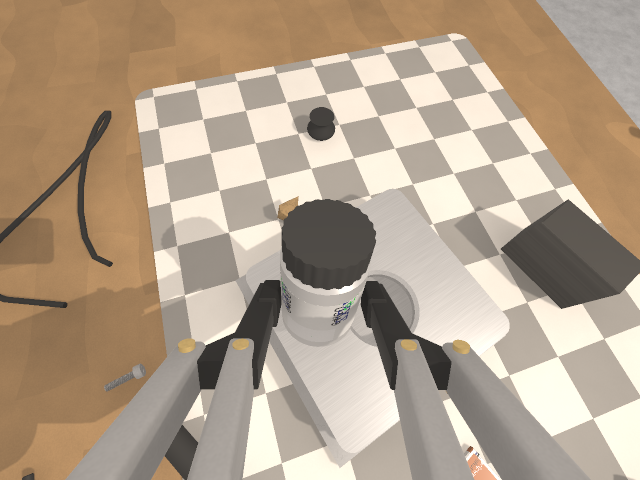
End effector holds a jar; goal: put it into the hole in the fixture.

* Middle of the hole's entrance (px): (381, 307)
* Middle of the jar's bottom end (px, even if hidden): (317, 313)
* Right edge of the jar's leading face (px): (348, 314)
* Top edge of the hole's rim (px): (378, 273)
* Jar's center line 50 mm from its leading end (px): (326, 249)
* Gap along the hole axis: 19.5 mm
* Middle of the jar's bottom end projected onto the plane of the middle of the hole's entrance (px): (316, 320)
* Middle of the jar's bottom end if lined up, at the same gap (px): (389, 299)
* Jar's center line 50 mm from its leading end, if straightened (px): (322, 288)

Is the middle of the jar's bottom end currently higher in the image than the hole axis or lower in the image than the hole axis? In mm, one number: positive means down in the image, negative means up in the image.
+7.5

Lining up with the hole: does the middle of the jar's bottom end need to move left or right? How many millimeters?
Right, 36.3 mm

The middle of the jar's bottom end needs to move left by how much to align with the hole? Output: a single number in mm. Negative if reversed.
-36.3

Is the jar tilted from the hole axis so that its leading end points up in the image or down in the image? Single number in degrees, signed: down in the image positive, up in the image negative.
+18
